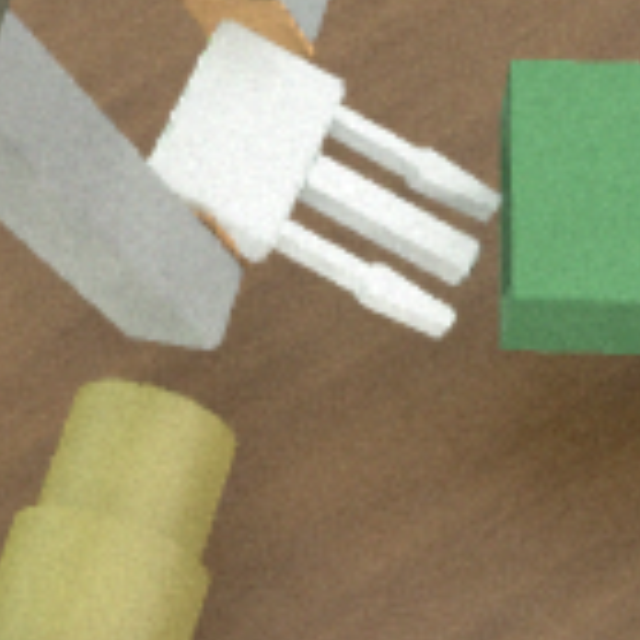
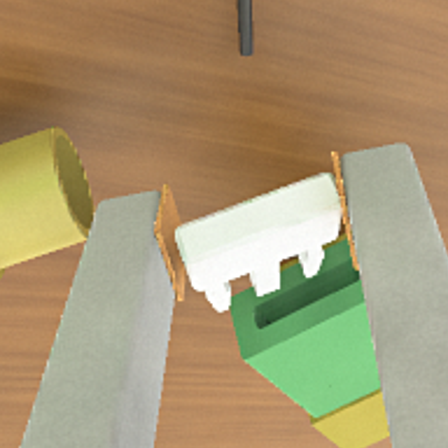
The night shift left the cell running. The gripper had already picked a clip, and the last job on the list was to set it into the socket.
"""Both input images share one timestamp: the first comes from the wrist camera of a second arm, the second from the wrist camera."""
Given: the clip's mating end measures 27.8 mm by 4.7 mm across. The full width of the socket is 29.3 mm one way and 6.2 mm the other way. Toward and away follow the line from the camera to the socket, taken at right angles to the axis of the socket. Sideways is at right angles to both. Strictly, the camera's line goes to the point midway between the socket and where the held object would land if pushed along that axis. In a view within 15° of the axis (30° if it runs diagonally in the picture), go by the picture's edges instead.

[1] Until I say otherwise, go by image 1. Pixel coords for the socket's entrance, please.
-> (505, 204)

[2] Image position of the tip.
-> (470, 266)

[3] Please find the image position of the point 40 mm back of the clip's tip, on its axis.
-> (231, 133)

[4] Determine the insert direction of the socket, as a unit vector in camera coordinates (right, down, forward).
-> [1.00, 0.04, 0.00]

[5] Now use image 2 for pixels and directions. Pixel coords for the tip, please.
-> (264, 283)

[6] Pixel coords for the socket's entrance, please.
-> (308, 292)

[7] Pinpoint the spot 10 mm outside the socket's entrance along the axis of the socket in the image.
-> (291, 273)

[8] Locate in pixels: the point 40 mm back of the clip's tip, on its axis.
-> (261, 230)

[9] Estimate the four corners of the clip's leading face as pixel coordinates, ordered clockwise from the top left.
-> (211, 293), (309, 255), (317, 273), (218, 312)

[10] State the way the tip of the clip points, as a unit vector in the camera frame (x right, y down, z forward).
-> [0.03, 0.50, 0.87]

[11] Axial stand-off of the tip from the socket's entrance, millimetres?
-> 4.8 mm

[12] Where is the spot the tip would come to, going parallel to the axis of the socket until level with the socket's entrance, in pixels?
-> (273, 292)

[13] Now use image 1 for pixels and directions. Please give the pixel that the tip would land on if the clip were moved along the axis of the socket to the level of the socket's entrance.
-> (502, 267)

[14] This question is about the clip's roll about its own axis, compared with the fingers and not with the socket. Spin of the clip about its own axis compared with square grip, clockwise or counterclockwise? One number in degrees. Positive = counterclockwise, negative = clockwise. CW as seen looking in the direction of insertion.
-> 13.3

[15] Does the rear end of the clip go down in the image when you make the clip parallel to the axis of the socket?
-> yes

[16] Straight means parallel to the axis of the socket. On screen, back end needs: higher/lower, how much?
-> Lower, 26.5°

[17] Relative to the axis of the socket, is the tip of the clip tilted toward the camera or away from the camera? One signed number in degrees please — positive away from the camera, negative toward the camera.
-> 7.0

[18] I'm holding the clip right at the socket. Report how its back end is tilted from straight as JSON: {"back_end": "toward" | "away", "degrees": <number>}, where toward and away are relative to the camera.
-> {"back_end": "toward", "degrees": 7.0}

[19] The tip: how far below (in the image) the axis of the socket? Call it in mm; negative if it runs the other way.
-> 9.2

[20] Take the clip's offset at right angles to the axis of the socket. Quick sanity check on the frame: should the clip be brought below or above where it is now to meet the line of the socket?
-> Above

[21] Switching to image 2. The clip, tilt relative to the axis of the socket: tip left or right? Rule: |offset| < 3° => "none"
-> left

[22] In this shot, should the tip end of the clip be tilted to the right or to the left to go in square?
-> It should be tilted to the right.
